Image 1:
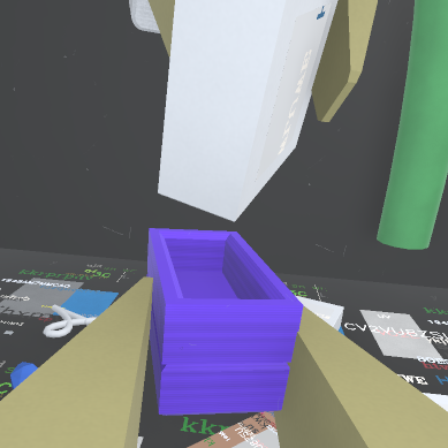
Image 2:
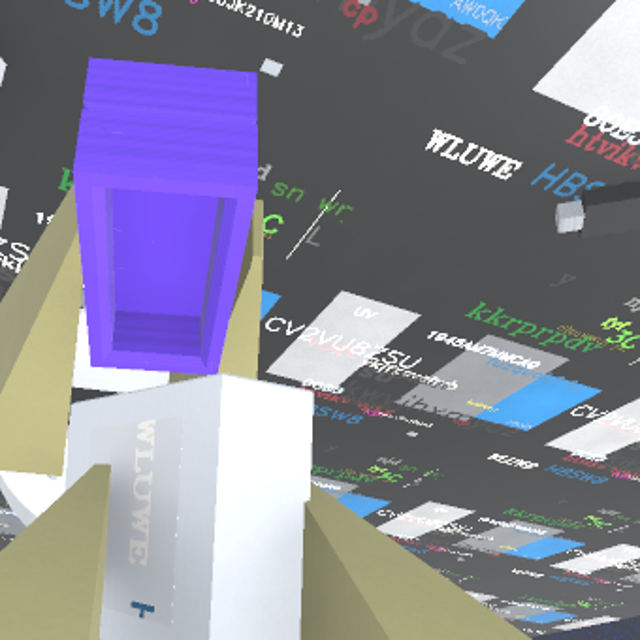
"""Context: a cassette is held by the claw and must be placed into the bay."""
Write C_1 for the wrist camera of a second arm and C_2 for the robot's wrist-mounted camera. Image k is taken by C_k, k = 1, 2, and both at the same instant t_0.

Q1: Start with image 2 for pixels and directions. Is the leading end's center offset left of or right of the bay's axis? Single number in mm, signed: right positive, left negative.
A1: +4.3
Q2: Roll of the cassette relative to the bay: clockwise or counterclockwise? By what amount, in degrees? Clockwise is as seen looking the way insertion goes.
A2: Clockwise, 32.5°
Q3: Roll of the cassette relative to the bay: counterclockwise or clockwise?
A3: Clockwise
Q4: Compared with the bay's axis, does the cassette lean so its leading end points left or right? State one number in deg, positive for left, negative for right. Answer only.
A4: 0.0
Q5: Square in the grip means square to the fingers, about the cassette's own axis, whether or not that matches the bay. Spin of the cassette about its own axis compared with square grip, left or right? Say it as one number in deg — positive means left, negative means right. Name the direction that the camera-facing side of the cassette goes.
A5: -30.7
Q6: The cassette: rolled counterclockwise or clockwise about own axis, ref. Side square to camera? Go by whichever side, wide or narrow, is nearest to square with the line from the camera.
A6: Clockwise
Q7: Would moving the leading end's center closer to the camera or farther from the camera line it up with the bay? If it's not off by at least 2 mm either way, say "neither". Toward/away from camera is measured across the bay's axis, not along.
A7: neither
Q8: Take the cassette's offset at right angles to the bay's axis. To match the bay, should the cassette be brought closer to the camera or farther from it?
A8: Farther
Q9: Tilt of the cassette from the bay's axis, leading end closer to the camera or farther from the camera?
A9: Closer
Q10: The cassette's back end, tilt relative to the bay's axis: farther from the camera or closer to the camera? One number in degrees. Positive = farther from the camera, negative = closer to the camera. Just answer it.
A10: +19.8
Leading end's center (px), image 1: [235, 168]
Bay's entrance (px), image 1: [210, 258]
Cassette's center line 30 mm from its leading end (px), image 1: [267, 17]
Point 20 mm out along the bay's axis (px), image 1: [218, 172]
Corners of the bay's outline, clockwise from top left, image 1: [164, 232], [226, 234], [275, 296], [185, 294]
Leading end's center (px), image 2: [178, 397]
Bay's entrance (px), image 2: [159, 293]
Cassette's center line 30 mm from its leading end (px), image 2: [168, 590]
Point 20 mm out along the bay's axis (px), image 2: [152, 394]
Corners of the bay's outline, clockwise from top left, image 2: [103, 196], [225, 205], [198, 363], [110, 357]
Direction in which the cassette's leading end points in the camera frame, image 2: [0.05, -0.99, 0.11]
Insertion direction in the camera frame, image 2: [0.04, -0.90, 0.44]
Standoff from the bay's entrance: 21.1 mm
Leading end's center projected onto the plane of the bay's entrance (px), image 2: [184, 289]
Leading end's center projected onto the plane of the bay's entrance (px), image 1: [225, 256]
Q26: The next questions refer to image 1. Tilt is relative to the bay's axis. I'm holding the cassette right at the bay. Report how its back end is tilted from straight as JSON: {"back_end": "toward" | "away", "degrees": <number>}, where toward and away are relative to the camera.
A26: {"back_end": "toward", "degrees": 19.3}
